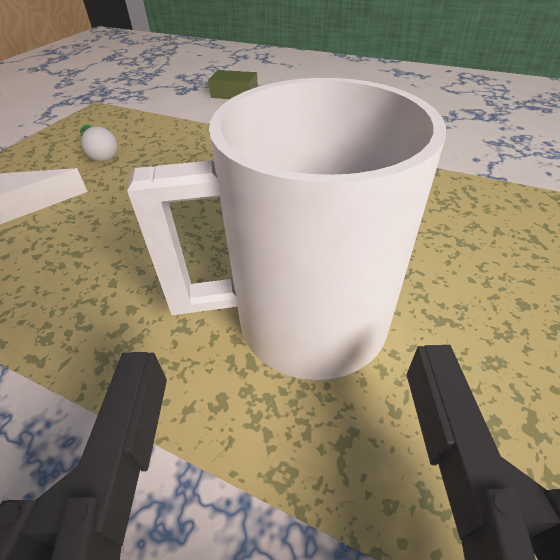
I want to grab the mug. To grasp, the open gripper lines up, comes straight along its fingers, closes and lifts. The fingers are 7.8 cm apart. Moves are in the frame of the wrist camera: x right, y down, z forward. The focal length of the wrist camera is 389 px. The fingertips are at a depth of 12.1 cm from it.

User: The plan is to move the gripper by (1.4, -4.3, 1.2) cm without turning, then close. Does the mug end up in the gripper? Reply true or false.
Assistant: true

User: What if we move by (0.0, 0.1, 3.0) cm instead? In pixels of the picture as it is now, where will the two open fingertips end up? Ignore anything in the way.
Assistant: (184, 350) and (385, 345)

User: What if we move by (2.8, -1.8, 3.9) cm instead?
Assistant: (258, 301) and (448, 296)
